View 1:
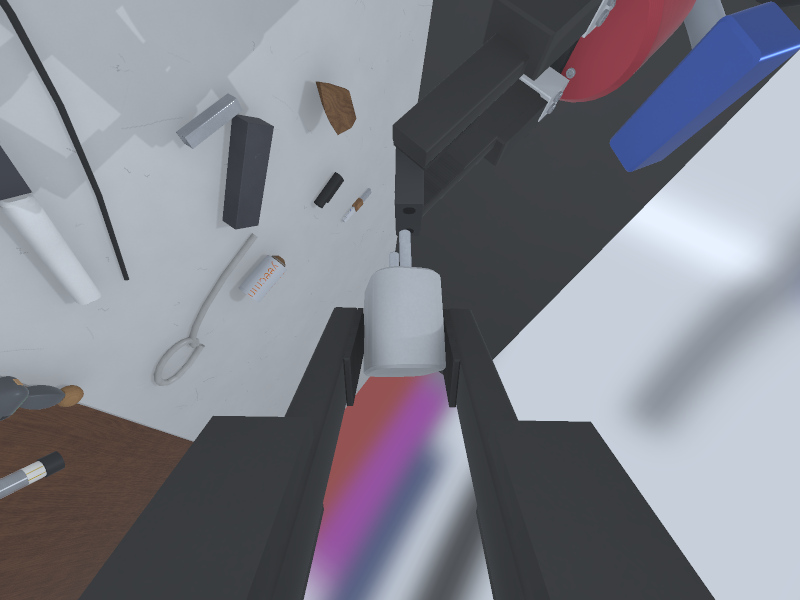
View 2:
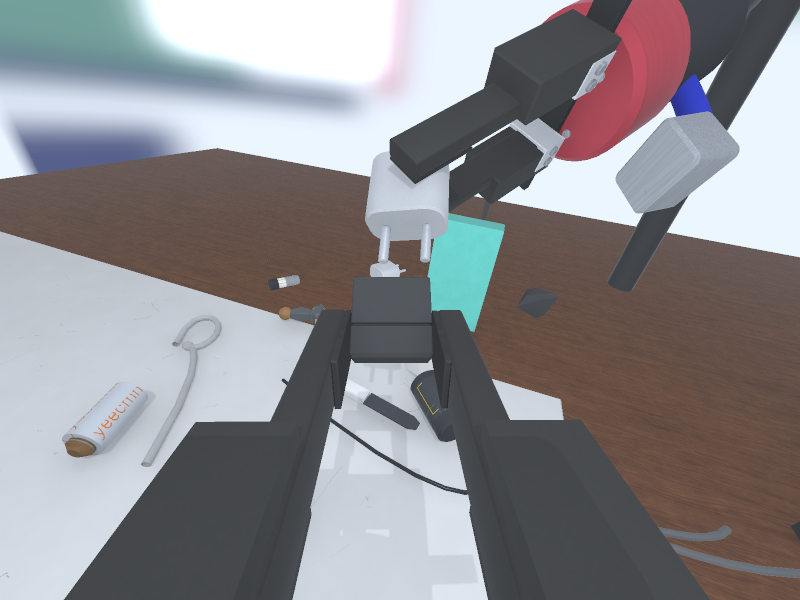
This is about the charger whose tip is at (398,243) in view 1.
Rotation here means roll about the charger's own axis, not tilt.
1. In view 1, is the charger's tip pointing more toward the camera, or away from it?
away

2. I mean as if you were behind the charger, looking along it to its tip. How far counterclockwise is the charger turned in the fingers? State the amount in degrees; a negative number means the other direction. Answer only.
-13.8

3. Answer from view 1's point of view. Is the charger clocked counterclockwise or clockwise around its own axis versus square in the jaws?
clockwise

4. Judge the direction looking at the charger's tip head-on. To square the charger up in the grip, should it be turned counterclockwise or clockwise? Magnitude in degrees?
13.8 deg clockwise
